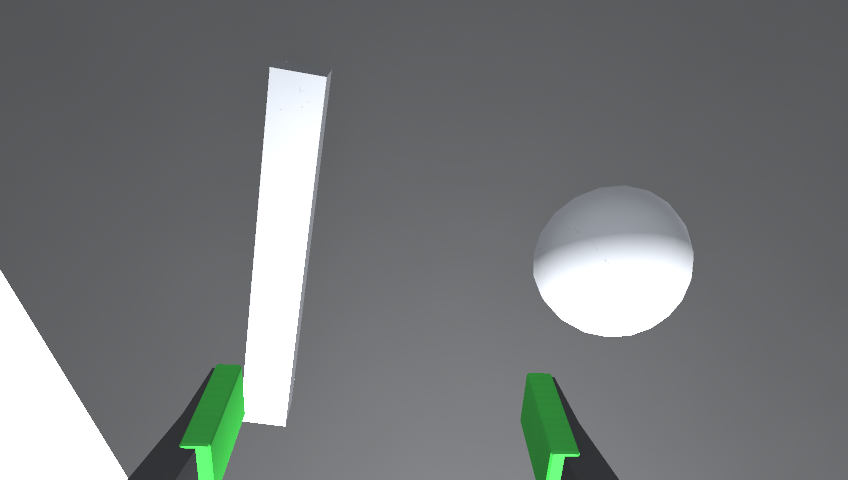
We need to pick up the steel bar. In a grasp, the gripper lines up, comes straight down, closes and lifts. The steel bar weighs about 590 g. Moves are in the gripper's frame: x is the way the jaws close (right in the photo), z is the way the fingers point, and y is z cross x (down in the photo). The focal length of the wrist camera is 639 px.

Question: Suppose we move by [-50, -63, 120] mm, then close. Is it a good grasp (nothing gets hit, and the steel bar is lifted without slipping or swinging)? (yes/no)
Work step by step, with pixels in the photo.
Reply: Open fingertips: [175, 71] and [366, 81]
Their height above the table: 12 mm
Way in: clear.
The fingers overlap it by 8 mm from their tips.
Width at the pads: 22 mm
Once gripped, the pads press on it head-on.
Weight: about 590 g
Center of mass: [282, 259], 82 mm horizontally from the middle of where it's gripped
That's more twist than the pads can resist.
Answer: no
